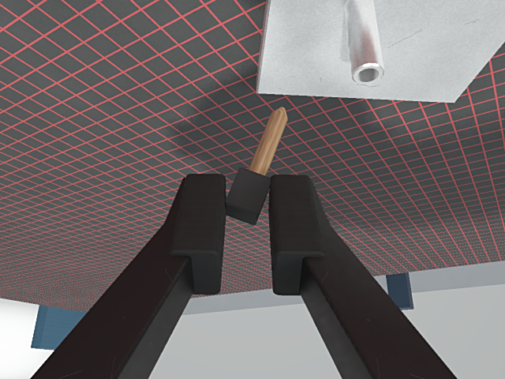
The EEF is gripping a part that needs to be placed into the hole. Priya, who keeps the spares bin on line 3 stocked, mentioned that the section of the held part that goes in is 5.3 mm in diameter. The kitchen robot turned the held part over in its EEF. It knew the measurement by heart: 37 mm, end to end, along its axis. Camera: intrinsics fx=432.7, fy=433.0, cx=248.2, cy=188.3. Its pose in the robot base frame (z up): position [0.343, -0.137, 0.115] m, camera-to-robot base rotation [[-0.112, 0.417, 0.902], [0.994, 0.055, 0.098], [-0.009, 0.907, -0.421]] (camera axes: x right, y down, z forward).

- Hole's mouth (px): (368, 75)
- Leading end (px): (282, 108)
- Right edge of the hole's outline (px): (378, 73)
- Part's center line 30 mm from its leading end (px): (248, 193)
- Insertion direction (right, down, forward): [0.01, -0.91, 0.42]
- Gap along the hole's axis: 2.5 mm
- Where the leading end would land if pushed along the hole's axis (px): (282, 101)
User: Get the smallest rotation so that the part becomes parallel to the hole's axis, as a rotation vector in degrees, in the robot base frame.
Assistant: [-19, -2, 0]
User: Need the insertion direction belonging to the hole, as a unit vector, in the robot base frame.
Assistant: [0.00, 0.00, -1.00]
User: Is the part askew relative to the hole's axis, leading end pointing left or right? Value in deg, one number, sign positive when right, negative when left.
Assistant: 19
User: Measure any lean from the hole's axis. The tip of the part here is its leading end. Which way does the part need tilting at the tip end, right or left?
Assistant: Left
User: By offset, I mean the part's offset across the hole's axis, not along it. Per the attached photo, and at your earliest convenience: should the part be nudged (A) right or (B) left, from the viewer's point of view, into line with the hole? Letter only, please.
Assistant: A
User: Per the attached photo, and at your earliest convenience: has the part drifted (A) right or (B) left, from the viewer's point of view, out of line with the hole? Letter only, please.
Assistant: B
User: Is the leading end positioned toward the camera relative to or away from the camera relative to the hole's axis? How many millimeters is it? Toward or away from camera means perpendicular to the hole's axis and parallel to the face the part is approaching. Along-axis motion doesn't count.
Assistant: Away, 7.7 mm
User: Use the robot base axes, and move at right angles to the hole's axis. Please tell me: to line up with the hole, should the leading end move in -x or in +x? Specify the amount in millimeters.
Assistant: -x, 15.1 mm
